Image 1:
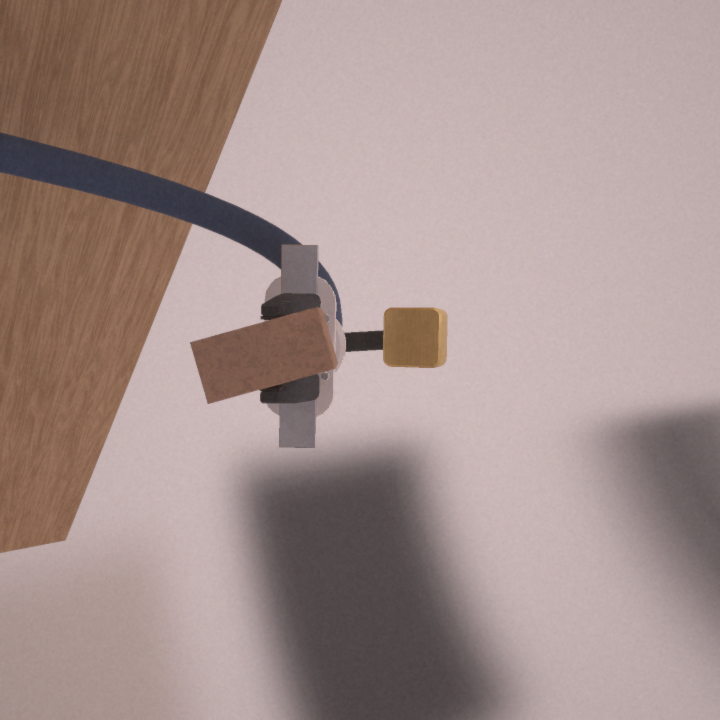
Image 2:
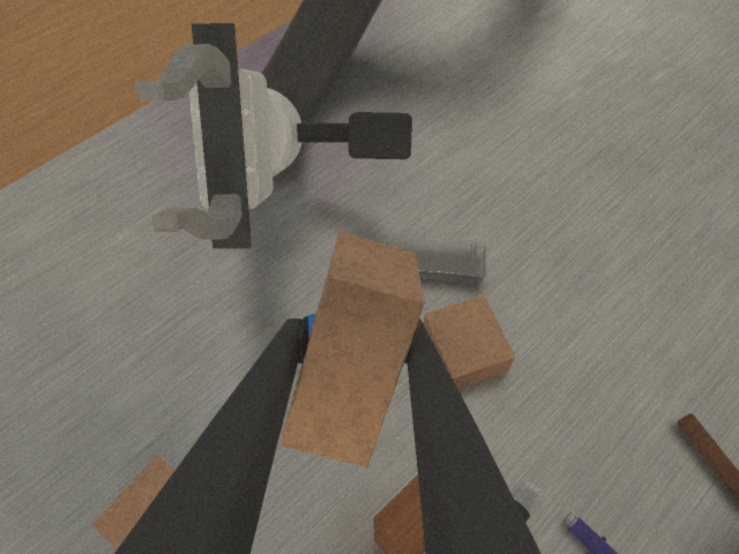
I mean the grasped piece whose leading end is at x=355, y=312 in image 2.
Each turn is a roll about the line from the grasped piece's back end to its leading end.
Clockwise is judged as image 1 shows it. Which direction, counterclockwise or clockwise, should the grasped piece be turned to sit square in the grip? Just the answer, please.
clockwise

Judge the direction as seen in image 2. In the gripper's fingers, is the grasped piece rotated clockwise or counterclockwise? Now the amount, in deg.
17° clockwise

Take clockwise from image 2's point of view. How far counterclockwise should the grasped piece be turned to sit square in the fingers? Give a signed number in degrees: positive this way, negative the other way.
+17

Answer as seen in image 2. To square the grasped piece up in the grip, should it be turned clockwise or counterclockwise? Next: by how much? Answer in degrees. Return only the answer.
17° counterclockwise
